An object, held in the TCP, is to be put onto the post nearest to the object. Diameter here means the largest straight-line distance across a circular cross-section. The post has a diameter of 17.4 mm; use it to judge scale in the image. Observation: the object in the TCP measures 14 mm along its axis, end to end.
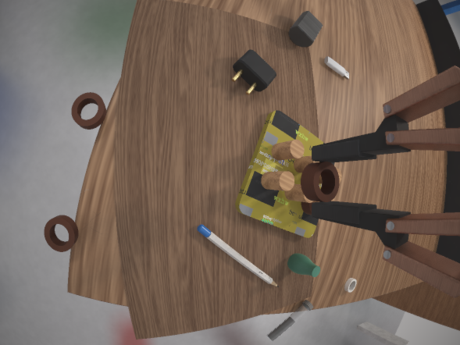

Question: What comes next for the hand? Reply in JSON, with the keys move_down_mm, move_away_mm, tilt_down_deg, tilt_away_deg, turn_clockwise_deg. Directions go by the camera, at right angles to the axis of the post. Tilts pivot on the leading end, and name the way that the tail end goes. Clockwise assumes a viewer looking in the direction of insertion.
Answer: {"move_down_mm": 0.0, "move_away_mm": 0.3, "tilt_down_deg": 1, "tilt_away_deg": 0, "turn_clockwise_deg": 0}
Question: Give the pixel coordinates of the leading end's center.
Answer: [314, 181]
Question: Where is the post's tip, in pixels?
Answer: [287, 181]
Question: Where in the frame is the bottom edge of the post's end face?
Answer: [286, 190]
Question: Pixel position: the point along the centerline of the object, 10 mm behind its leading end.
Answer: [323, 181]
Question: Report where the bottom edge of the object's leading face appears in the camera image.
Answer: [313, 200]
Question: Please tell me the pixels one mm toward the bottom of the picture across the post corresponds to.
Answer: 1.1
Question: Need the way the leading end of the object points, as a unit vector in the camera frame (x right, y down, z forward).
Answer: [-0.39, 0.00, 0.92]
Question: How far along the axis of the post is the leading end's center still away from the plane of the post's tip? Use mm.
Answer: 33.6 mm
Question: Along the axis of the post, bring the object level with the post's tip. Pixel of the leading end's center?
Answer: [286, 181]
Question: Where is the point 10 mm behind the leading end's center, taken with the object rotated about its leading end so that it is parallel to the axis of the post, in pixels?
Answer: [323, 182]
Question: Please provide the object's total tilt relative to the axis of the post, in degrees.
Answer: 1.2°
